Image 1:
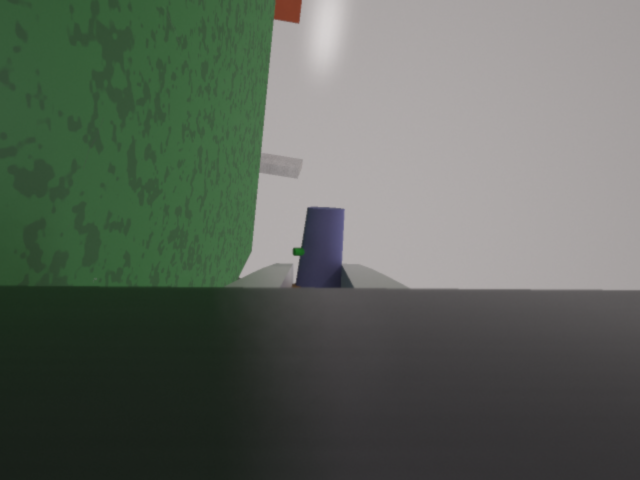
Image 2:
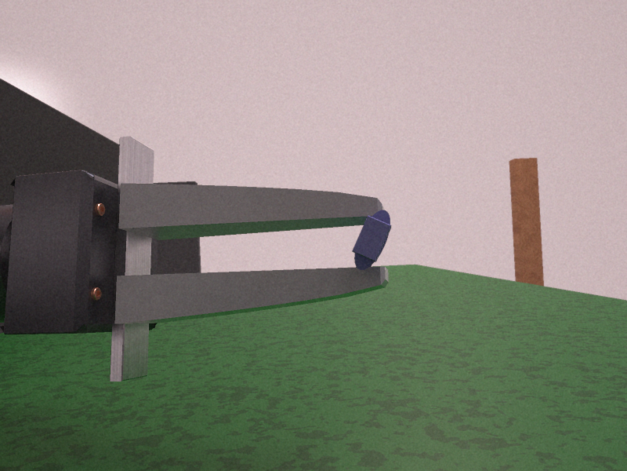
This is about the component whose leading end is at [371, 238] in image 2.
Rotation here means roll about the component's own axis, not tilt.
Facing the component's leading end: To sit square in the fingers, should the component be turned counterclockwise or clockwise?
counterclockwise
